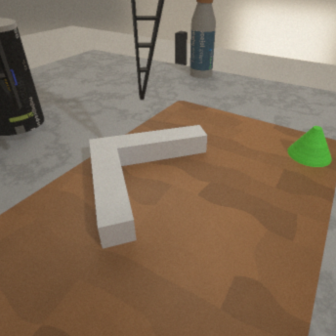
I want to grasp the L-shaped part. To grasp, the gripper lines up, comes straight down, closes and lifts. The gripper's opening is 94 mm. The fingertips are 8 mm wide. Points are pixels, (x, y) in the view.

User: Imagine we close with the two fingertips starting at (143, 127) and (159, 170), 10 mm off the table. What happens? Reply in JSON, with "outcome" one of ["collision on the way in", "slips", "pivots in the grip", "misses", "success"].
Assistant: {"outcome": "success"}
